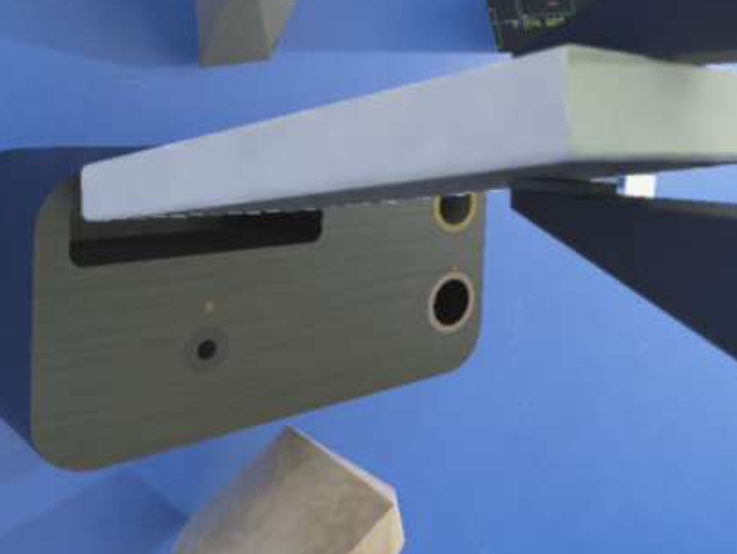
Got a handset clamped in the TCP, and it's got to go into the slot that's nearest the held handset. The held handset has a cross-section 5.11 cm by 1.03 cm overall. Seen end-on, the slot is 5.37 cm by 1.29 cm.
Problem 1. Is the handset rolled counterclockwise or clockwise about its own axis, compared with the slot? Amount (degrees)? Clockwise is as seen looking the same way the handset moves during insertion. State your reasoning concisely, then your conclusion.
Across its tip, its midline runs from (216, 164) to (217, 214)
Matched to the slot, that would run from (215, 164) to (218, 214)
So it's rolled about 1° clockwise
Answer: clockwise, 1°
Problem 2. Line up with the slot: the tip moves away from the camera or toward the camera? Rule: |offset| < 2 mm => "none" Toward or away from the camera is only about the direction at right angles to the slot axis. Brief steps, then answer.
Tip at (217, 189), slot at (210, 223)
Gap along the axis ≈ 4.8 mm
Pushed straight in, it lands at (206, 186)
Its miss has a component of 15.6 px toward the camera
Scale that way ≈ 4.57 px/mm
Offset = 15.6 / 4.57 = 3.4 mm
Answer: away
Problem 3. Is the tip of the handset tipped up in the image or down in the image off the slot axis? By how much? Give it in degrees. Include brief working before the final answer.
Tip at (217, 189)
50 mm back along its center line: (361, 166)
If it were straight, that would be at (358, 221)
The difference has a component of 52.8 px up in the image
At about 6.08 px/mm, that's 52.8 / 6.08 = 8.7 mm
Its rear end leans asin(8.7 / 50) = 10° that way, so its tip points down in the image
Answer: down, 10°
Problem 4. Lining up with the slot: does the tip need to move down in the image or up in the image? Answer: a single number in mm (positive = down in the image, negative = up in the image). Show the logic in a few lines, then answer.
Tip at (217, 189), slot at (210, 223)
Gap along the axis ≈ 4.8 mm
Pushed straight in, it lands at (206, 186)
Its miss has a component of 34.7 px up in the image
Scale that way ≈ 4.86 px/mm
Offset = 34.7 / 4.86 = 7.1 mm
Answer: 7.1
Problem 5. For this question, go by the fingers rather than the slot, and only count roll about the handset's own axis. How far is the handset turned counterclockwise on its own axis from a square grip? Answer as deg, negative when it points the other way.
-1
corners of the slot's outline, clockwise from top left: (70, 200), (323, 187), (322, 241), (68, 269)
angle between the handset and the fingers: 11°
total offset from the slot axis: 7.9 mm
